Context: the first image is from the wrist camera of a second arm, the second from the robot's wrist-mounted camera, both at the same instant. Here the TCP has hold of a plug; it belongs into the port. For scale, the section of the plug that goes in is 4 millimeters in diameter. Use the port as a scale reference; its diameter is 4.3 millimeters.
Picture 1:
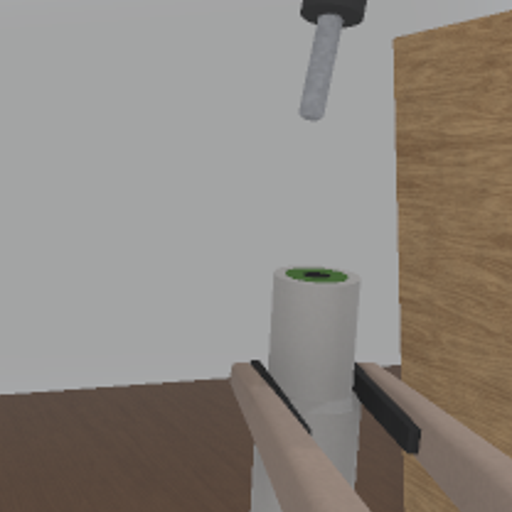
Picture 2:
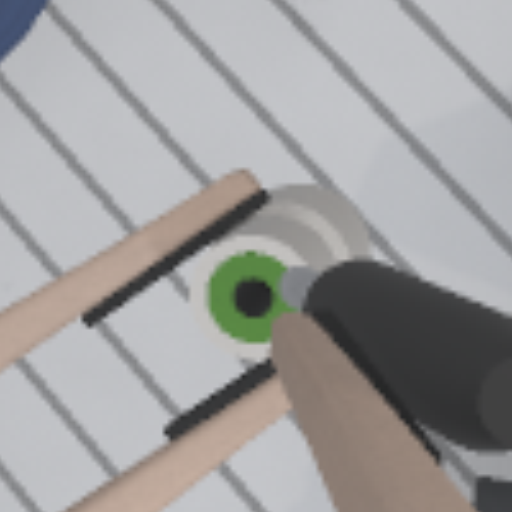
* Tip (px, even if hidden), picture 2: [297, 285]
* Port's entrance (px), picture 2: [253, 297]
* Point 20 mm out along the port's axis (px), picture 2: [223, 327]
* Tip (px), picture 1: [310, 118]
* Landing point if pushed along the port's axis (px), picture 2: [326, 253]
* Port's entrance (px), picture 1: [316, 275]
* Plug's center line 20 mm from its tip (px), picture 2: [368, 321]
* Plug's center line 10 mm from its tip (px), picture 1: [322, 61]
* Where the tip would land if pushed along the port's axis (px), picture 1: [301, 262]

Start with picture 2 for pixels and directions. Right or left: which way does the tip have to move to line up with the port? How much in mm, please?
7.4 mm left

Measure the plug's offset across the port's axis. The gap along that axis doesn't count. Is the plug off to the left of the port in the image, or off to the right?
It's off to the right.

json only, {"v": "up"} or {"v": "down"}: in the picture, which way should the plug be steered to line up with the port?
{"v": "down"}
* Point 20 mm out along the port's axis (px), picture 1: [325, 152]
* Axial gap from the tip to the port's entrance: 24.5 mm

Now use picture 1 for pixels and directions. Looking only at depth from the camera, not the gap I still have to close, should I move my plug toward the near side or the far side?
Toward the near side.

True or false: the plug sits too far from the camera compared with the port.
True
